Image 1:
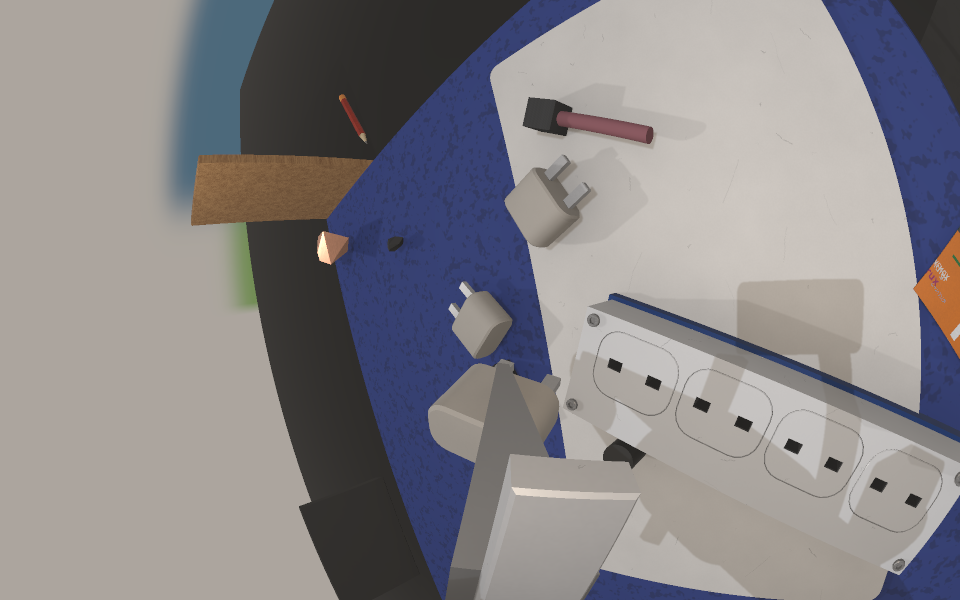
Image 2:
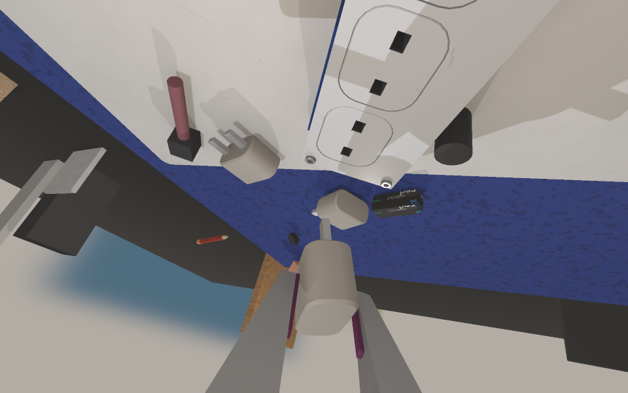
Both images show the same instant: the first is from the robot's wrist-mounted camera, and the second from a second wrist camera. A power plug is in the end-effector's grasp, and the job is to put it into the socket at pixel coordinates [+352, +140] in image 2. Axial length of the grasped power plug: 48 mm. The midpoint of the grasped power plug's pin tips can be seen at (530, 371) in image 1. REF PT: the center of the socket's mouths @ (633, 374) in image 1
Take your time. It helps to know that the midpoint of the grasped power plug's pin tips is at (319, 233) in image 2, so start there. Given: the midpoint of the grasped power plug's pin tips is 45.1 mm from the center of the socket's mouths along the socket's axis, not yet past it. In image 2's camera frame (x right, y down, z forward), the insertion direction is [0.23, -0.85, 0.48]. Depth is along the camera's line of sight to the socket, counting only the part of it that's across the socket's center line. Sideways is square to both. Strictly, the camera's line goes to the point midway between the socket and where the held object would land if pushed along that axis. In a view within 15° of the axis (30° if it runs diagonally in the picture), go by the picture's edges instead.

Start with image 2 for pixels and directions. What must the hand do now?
Tilt the power plug's tail end 14.7 degrees left and 14.7 degrees away from the camera, pivoting on its tip. Shift the power plug 5.4 mm right and 29.4 mm towards the camera. Then guide it straight in.
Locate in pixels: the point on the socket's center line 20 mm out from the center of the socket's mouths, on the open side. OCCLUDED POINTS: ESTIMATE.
(345, 169)
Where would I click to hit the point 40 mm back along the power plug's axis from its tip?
(324, 303)
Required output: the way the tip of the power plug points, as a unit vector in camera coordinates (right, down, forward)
[-0.04, -0.74, 0.68]
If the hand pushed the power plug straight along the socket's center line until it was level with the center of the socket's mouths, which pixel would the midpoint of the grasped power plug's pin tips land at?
(335, 168)
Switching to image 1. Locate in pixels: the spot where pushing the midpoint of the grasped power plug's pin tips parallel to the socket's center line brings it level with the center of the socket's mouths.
(584, 348)
